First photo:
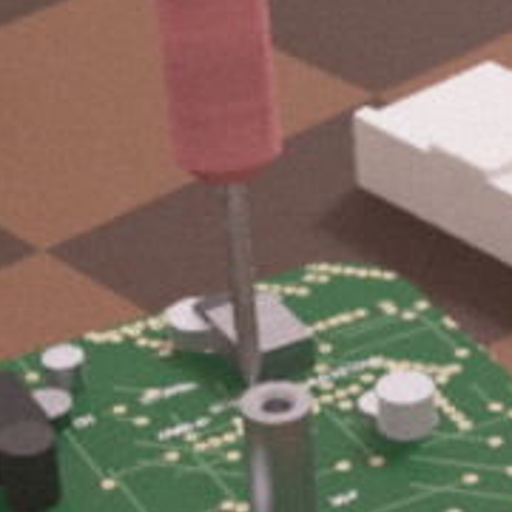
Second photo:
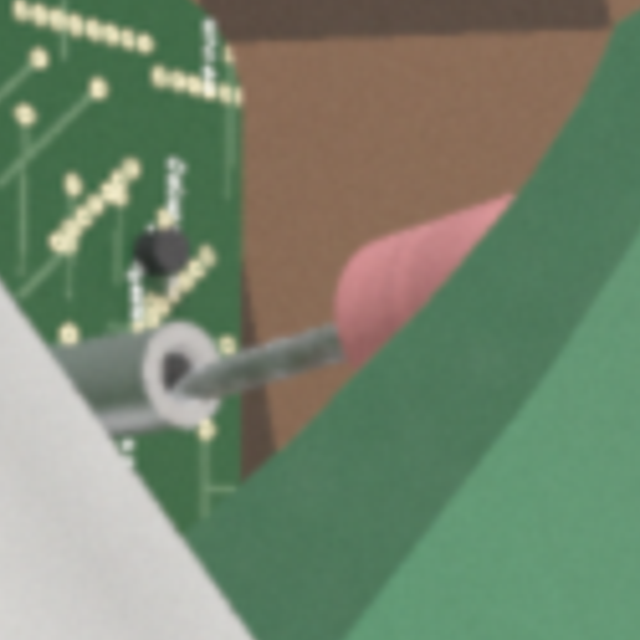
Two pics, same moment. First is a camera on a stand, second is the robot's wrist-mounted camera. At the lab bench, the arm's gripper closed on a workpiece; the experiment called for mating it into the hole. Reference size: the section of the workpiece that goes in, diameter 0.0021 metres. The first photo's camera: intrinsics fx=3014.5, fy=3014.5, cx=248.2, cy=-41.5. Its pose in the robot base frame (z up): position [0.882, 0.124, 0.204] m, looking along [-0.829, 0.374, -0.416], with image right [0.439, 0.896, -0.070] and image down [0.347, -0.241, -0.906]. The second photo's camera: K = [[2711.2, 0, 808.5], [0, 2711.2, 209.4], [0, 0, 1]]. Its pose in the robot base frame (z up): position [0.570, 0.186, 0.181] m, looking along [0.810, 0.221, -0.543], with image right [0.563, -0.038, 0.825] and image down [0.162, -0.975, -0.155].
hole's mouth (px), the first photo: (276,402)
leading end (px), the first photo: (252,389)
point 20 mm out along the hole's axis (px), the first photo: (260,199)
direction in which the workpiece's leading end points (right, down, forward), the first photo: [0.10, 0.96, 0.27]
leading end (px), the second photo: (173,392)
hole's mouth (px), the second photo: (184,374)
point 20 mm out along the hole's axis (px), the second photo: (436,330)
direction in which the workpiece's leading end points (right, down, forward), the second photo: [-0.72, 0.22, 0.65]
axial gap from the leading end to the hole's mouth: 1 mm
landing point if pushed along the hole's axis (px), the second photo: (163,394)
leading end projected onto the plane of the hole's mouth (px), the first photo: (253,397)
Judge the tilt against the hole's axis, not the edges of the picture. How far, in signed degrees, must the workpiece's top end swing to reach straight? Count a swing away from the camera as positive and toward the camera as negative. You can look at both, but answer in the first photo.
-9°
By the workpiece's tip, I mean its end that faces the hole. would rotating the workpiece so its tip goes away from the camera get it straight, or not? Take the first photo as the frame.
yes
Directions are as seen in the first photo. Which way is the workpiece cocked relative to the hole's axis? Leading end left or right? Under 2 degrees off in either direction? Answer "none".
none
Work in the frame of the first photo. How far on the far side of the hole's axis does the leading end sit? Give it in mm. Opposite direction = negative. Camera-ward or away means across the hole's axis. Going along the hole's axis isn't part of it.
1
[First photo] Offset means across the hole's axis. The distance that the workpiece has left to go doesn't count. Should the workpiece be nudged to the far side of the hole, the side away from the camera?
No
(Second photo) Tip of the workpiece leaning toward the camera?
No
